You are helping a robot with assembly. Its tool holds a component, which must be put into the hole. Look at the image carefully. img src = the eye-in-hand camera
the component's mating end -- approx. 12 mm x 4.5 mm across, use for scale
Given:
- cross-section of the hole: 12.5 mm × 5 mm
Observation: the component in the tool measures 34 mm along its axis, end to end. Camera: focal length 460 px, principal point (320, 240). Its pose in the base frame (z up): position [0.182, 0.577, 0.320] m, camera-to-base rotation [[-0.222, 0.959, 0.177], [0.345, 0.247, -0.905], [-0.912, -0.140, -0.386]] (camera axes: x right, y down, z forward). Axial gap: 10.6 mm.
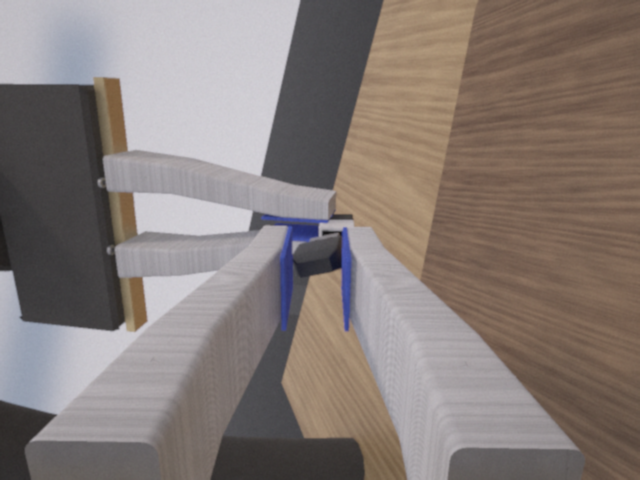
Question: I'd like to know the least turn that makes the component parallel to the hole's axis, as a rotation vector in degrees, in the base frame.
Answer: [-5, 1, 0]

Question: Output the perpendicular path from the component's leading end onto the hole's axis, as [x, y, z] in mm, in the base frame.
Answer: [0.4, 1.6, -4.1]

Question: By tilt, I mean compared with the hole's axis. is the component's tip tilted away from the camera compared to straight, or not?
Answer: yes

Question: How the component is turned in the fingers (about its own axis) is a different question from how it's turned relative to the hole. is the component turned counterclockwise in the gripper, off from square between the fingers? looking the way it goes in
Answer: yes

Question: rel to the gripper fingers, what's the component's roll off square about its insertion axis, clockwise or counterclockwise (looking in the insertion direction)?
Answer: counterclockwise

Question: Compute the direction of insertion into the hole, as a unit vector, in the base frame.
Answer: [-0.13, -0.92, -0.36]

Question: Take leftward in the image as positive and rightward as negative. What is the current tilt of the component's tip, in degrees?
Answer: -5°

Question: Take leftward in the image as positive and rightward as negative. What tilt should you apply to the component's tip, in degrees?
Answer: 5°

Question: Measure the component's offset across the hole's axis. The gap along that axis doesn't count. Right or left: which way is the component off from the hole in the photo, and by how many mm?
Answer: Left, 4.3 mm

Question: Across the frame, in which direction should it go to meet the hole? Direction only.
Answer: right

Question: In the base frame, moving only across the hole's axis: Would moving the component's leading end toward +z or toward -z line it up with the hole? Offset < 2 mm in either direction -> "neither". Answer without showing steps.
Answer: -z

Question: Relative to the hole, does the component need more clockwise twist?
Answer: Yes.
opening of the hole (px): (336, 236)
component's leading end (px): (325, 240)
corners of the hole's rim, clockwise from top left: (322, 230), (351, 231), (350, 242), (321, 241)
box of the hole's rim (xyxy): [321, 230, 351, 242]
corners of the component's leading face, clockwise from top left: (310, 238), (338, 232), (341, 243), (313, 248)
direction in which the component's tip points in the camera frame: [0.13, -0.27, 0.95]
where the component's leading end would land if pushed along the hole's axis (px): (326, 233)
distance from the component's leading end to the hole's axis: 4.4 mm
